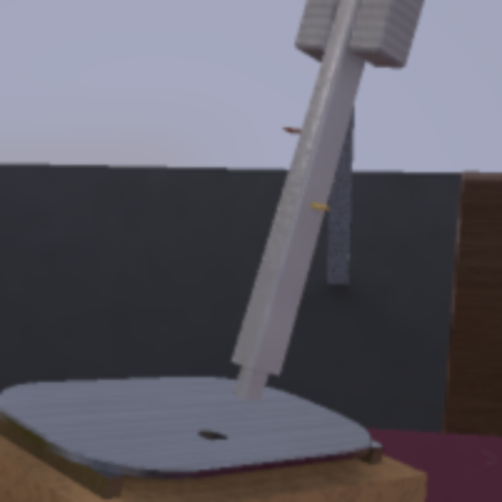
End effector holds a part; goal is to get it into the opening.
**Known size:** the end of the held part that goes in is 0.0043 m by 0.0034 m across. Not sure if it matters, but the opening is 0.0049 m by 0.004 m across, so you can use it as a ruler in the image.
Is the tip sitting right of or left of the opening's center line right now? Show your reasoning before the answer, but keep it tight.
Tip at x=246, y=398, opening at x=213, y=436
Gap along the axis ≈ 7.4 mm
Pushed straight in, it lands at x=237, y=444
Its miss has a component of 25.5 px right
Scale that way ≈ 6.46 px/mm
Offset = 25.5 / 6.46 = 3.9 mm
=> right
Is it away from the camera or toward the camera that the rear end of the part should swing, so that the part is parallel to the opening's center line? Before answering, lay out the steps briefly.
If it were straight, the part would be seen about 76° from end-on
It's seen about 86° from end-on
Its rear end leans 86 - 76 = 10° away from the camera, so its tip points toward the camera
=> toward
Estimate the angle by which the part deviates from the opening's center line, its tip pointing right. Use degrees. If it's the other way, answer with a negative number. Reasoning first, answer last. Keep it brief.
Tip at x=246, y=398
50 mm back along its center line: x=337, y=85
If it were straight, that would be at x=311, y=71
The difference has a component of 29.0 px right
At about 6.73 px/mm, that's 29.0 / 6.73 = 4.3 mm
Its rear end leans asin(4.3 / 50) = 5° that way, so its tip points left
=> -5
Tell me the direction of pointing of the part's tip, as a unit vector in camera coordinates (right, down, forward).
[-0.28, 0.96, -0.01]
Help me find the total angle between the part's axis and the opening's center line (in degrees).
11°
